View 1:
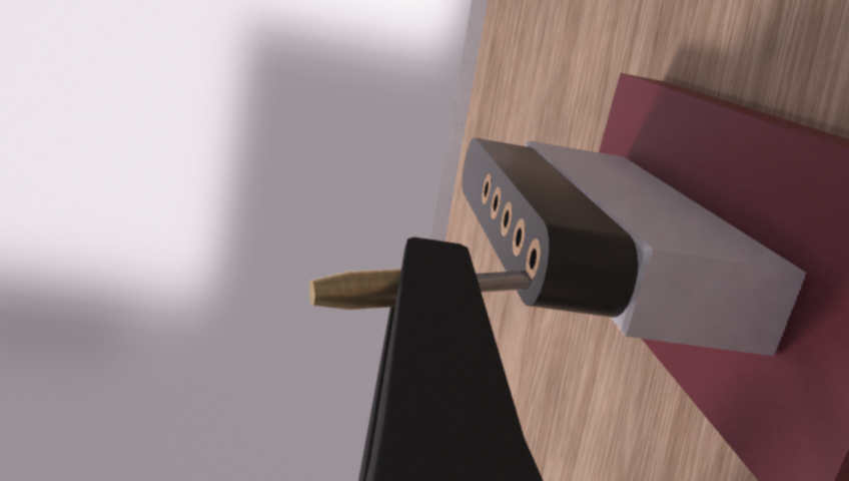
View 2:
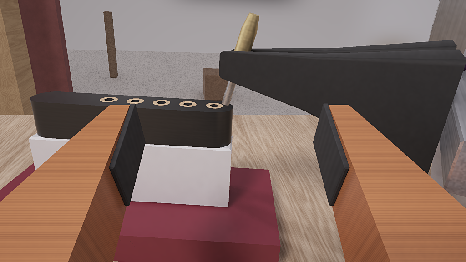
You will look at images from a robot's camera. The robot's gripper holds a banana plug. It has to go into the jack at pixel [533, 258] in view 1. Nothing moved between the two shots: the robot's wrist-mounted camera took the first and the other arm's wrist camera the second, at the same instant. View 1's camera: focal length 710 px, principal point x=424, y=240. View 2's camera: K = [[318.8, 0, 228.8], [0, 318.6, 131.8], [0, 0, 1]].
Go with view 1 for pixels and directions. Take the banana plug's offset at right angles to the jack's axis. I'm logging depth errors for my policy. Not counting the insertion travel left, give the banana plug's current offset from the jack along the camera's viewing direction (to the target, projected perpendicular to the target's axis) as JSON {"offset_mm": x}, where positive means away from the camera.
{"offset_mm": -4.4}
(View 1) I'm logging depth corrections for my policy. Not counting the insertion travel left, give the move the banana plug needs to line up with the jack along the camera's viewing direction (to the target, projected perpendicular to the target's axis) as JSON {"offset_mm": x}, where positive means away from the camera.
{"offset_mm": 4.4}
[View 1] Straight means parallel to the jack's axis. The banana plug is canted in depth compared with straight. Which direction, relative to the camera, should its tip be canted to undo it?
Toward the camera
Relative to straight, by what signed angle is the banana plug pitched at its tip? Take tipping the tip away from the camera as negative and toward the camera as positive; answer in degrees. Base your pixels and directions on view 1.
-12°
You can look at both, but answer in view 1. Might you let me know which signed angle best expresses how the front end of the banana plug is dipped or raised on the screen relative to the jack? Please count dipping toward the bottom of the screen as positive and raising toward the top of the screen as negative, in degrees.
-10°
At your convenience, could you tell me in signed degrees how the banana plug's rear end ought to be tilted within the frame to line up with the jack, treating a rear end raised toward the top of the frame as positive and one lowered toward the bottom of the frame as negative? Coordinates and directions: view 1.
+10°
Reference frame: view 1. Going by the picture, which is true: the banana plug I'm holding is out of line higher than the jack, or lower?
lower
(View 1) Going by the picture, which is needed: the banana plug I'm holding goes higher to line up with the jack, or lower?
higher
